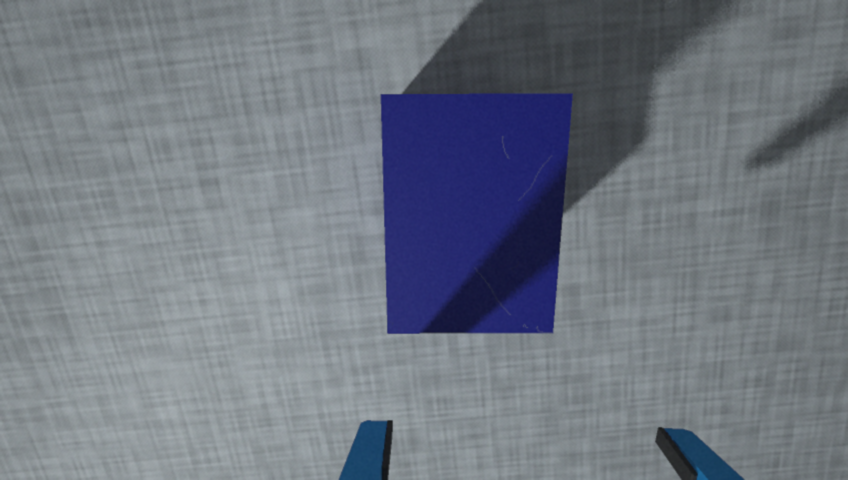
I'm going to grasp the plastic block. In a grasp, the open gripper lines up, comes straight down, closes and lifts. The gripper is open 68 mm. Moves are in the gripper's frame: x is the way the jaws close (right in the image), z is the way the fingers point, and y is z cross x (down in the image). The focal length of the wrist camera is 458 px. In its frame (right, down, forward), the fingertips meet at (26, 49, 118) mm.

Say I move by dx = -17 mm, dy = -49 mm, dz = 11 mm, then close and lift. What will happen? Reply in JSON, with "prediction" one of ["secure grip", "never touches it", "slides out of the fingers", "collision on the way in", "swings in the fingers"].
{"prediction": "never touches it"}
